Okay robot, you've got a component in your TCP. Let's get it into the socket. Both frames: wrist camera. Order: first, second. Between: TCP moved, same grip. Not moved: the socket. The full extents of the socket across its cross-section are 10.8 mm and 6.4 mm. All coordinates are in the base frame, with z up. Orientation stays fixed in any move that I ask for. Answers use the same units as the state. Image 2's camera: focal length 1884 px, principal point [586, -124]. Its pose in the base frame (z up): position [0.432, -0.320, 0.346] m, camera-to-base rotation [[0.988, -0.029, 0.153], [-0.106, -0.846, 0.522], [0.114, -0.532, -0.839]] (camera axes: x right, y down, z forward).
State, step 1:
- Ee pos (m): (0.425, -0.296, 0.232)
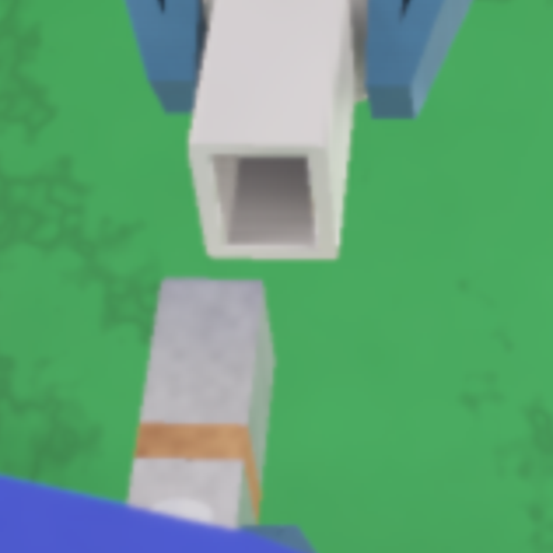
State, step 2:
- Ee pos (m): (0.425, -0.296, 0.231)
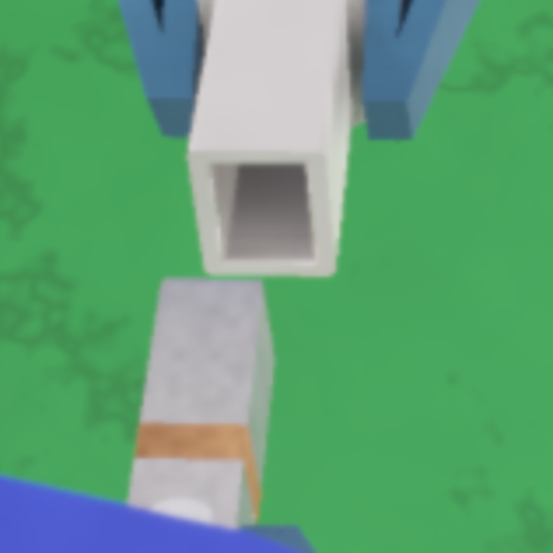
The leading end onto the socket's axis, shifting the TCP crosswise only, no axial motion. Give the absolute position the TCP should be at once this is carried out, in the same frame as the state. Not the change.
(0.426, -0.298, 0.226)

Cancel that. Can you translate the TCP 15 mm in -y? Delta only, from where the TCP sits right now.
(0.000, -0.015, 0.000)

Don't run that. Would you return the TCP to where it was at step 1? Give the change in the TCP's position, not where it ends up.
(0.000, 0.000, 0.001)
